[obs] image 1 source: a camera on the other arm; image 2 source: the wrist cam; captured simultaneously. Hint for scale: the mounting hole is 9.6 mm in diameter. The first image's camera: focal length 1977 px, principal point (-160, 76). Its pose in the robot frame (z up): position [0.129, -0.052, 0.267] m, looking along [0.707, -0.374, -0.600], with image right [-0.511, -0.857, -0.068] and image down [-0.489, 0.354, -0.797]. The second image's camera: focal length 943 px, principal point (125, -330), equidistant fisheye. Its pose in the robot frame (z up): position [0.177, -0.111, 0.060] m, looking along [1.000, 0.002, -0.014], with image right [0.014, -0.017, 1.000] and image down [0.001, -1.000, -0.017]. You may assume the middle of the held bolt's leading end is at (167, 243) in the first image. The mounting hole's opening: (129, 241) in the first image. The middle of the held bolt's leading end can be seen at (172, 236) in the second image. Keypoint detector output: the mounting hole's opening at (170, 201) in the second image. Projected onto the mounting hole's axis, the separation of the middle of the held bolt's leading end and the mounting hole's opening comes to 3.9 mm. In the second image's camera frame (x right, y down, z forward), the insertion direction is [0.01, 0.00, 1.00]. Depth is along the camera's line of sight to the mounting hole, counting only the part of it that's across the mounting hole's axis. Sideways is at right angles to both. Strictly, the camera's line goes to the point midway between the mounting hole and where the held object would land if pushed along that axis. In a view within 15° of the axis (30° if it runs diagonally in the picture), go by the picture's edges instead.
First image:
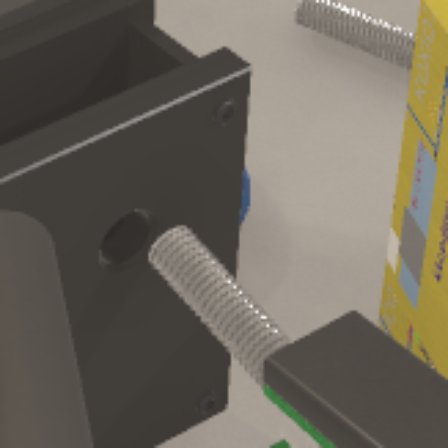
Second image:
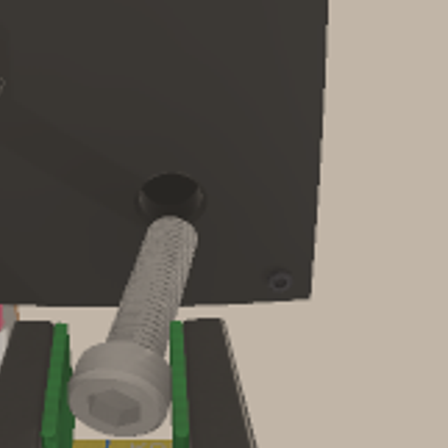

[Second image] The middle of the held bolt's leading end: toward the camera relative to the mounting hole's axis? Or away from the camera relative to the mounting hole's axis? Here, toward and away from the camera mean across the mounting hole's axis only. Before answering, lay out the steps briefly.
The second image: tip at (172, 236), mounting hole at (170, 201)
The first image: tip at (167, 243), mounting hole at (129, 241)
Let g be the gap along the axis, d the offset away from the second image's camera, and s the offset to the right in the second image
s ≈ 0.0 mm
In the second image it looks 5.7 mm out along the axis: 0.54 g + 0.84 d = 5.7
In the first image it looks 4.5 mm out along the axis: 0.81 g + 0.31 d - 0.49 s = 4.5
Solving: g = 3.9 mm, d = 4.3 mm
Answer: Away

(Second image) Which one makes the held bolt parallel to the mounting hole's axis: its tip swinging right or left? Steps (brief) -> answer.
Tip at (172, 236)
30 mm back along its center line: (131, 359)
If it were straight, that would be at (179, 359)
The difference has a component of 48.1 px left
At about 8.0 px/mm, that's 48.1 / 8.0 = 6.0 mm
Its tail end leans asin(6.0 / 30) = 12° that way, so its tip points right
Answer: Left

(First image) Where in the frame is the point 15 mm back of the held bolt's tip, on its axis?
(230, 313)

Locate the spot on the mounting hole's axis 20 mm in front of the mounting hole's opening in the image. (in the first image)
(214, 317)

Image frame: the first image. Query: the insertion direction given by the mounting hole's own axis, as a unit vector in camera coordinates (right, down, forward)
[-0.51, -0.49, 0.71]

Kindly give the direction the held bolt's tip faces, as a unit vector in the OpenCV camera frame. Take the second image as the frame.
[0.21, -0.01, 0.98]

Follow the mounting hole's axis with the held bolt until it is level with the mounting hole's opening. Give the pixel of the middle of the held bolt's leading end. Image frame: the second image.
(171, 222)

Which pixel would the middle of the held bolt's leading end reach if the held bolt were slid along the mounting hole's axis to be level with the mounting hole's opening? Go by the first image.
(151, 229)

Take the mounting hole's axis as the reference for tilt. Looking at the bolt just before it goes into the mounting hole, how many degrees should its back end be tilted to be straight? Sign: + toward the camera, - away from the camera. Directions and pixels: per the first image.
+10°

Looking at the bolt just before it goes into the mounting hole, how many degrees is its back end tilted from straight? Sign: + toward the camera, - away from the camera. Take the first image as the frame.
-10°
